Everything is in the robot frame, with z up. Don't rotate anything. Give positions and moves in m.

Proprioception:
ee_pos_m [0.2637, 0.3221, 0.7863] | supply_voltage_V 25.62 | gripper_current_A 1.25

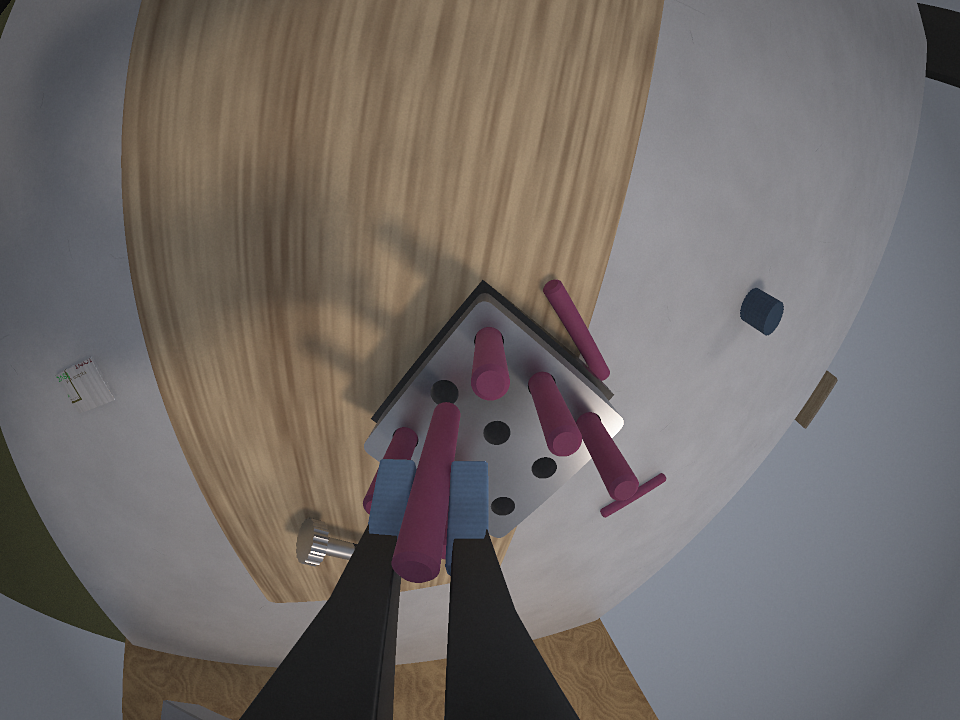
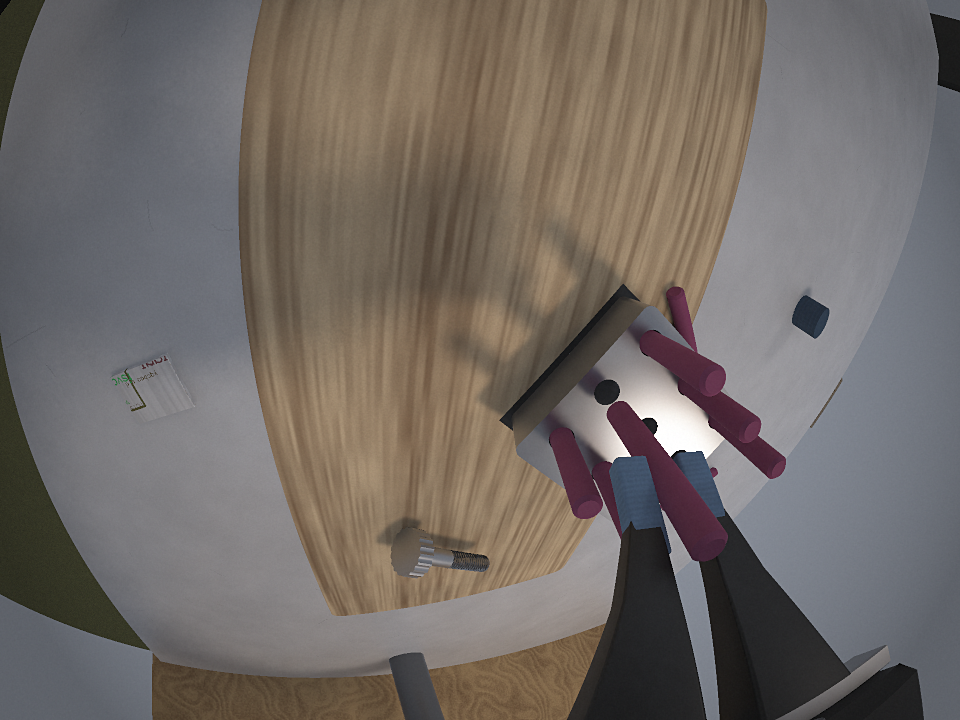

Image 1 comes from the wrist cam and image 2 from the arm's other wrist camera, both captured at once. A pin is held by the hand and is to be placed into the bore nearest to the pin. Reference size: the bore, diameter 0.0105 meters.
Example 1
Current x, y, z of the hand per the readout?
[0.2637, 0.3221, 0.7863]
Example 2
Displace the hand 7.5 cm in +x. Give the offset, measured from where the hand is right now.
[0.0750, 0.0000, 0.0000]
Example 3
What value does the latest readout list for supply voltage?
25.62 V
